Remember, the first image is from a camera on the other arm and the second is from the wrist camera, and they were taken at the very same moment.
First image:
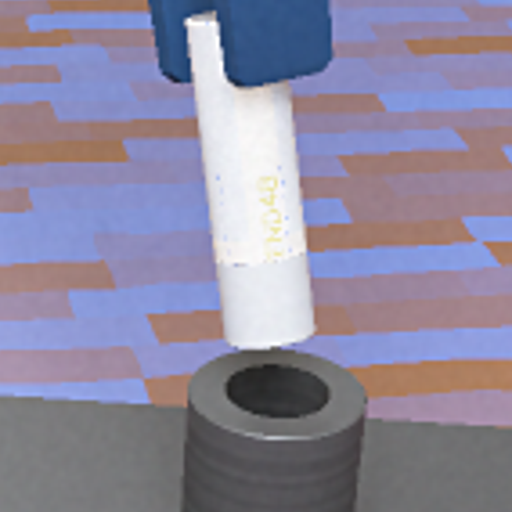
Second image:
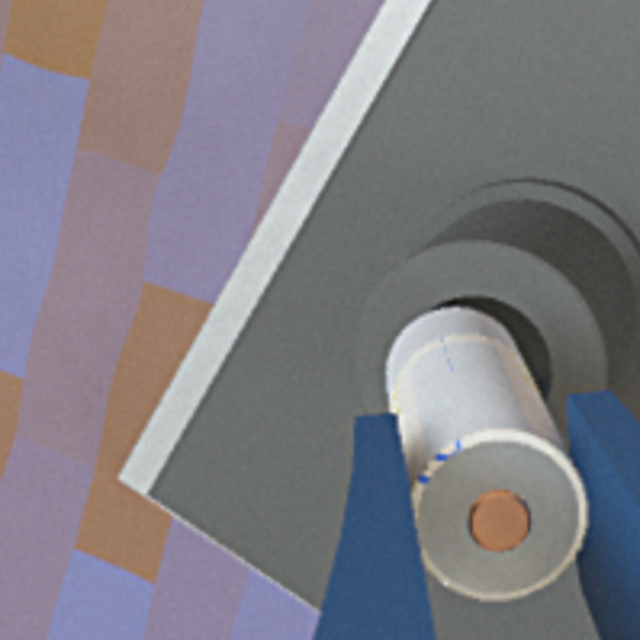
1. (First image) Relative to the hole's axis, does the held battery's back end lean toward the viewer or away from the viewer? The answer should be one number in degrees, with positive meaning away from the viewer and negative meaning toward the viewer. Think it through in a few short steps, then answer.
If it were straight, the held battery would be seen about 61° from end-on
It's seen about 75° from end-on
Its back end leans 75 - 61 = 14° away from the viewer, so its leading end points toward the viewer
Final answer: 14

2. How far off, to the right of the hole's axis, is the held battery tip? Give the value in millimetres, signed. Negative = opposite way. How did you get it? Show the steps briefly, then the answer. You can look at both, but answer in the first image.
Leading end at [270, 337], hole at [277, 390]
Gap along the axis ≈ 10.5 mm
Pushed straight in, it lands at [265, 394]
Its miss has a component of 11.8 px to the left
Scale that way ≈ 6.22 px/mm
Offset = 11.8 / 6.22 = 1.9 mm
Final answer: -1.9

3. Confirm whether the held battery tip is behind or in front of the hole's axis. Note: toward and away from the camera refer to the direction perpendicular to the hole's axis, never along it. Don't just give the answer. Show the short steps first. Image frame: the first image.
The first image: leading end at [270, 337], hole at [277, 390]
The second image: leading end at [453, 373], hole at [476, 370]
Let g be the gap along the axis, d the offset away from the first image's camera, and s the offset to the right in the first image
s ≈ -1.9 mm
In the first image it looks 8.3 mm out along the axis: 0.87 g + 0.5 d = 8.3
In the second image it looks -1.7 mm across the axis (right is positive): 1.0 d + 0.07 s = -1.7
Solving: g = 10.4 mm, d = -1.6 mm
Final answer: in front

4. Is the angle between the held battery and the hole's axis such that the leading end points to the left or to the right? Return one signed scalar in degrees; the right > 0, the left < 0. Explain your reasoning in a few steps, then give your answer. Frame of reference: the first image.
Leading end at [270, 337]
30 mm back along its center line: [248, 147]
If it were straight, that would be at [284, 159]
The difference has a component of 37.2 px to the left
At about 6.65 px/mm, that's 37.2 / 6.65 = 5.6 mm
Its back end leans asin(5.6 / 30) = 11° that way, so its leading end points to the right
Final answer: 11
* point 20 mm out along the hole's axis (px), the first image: [287, 279]
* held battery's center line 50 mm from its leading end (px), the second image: [498, 518]
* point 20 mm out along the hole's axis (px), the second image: [435, 420]
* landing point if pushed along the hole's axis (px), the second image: [474, 349]

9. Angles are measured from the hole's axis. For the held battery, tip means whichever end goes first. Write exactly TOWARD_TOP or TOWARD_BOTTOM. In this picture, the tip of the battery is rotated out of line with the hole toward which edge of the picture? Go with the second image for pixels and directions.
TOWARD_BOTTOM

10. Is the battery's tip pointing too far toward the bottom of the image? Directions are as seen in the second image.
Yes
